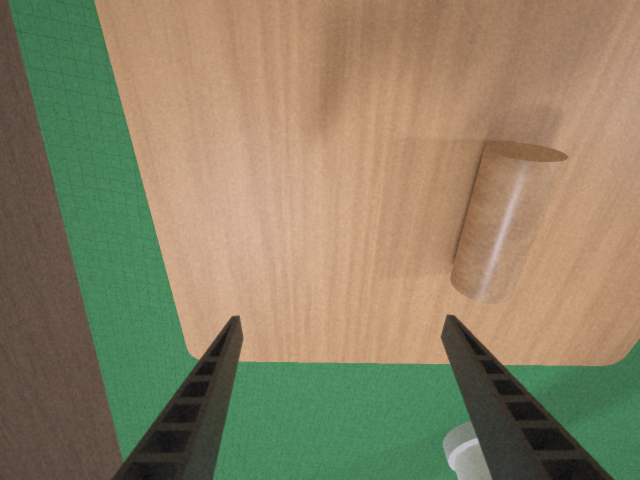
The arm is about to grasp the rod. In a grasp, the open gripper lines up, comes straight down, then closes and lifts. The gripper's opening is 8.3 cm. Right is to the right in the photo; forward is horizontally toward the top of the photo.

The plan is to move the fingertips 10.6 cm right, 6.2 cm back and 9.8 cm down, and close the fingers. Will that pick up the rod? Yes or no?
No
